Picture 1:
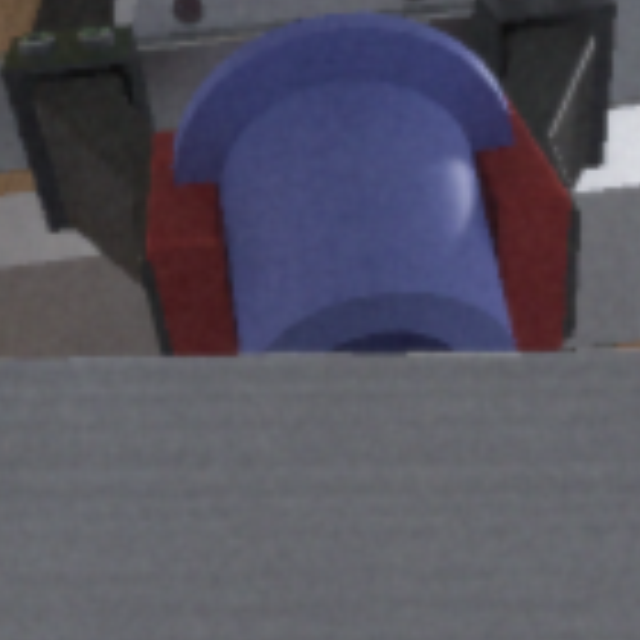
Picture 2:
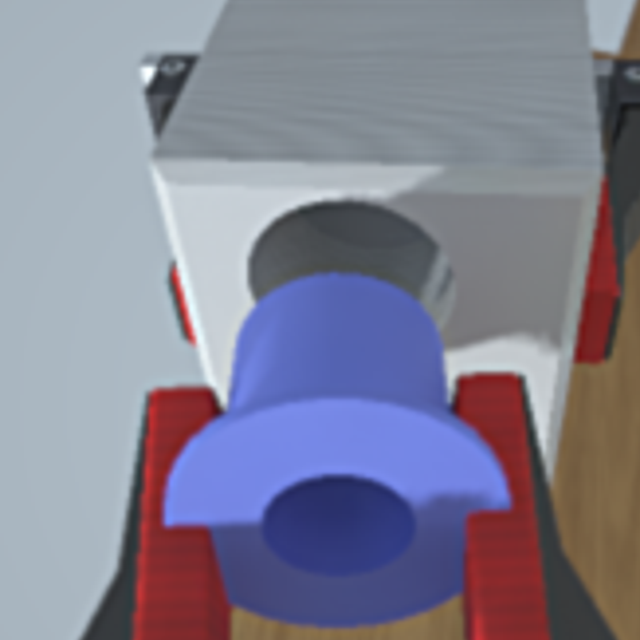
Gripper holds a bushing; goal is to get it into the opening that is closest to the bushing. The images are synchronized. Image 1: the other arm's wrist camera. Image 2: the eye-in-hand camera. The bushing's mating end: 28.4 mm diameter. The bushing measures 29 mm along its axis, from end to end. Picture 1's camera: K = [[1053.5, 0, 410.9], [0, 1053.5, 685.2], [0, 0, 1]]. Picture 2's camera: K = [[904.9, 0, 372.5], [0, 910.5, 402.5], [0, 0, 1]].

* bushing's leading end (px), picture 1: (382,386)
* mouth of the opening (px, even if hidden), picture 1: (383,474)
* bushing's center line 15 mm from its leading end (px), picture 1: (362,271)
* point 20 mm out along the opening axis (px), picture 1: (382,319)
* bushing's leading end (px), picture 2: (339,361)
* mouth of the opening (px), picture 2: (350,287)
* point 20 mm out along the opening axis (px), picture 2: (330,390)
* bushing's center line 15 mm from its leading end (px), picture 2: (338,439)
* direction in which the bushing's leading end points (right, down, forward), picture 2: [-0.02, -0.67, 0.75]
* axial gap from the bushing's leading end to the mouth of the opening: 12.8 mm
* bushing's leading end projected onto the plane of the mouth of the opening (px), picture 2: (351,298)
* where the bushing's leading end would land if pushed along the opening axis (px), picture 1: (383,487)
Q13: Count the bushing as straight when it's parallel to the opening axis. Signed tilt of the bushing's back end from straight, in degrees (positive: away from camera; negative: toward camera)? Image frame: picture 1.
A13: -6°
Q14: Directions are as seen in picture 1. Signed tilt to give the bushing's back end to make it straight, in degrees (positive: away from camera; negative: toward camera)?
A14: +6°
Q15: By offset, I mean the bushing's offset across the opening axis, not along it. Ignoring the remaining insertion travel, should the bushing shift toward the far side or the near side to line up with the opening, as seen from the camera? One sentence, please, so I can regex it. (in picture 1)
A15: It should shift toward the near side.
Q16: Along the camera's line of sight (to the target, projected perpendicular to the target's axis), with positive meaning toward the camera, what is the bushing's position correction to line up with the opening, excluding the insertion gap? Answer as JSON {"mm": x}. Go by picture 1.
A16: {"mm": 2.1}
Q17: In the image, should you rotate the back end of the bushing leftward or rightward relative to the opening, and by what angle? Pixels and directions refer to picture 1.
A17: Rightward, 8°
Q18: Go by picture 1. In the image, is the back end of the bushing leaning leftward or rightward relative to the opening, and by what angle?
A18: Leftward, 8°
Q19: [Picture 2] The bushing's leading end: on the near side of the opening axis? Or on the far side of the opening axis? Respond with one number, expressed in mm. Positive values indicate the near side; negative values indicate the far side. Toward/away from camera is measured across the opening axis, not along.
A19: -2.0
